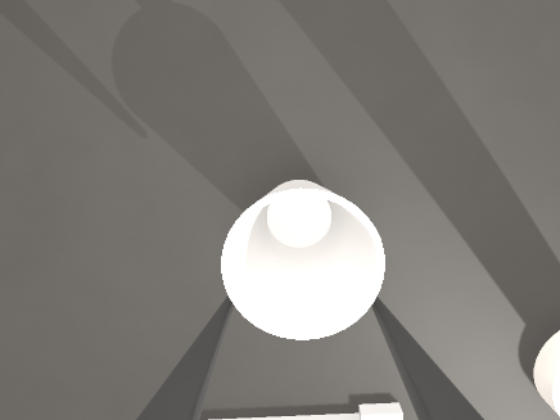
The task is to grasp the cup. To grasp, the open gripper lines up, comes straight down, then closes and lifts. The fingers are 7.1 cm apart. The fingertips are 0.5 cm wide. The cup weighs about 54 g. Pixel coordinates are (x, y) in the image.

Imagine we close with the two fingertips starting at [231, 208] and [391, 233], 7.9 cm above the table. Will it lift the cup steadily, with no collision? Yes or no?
No
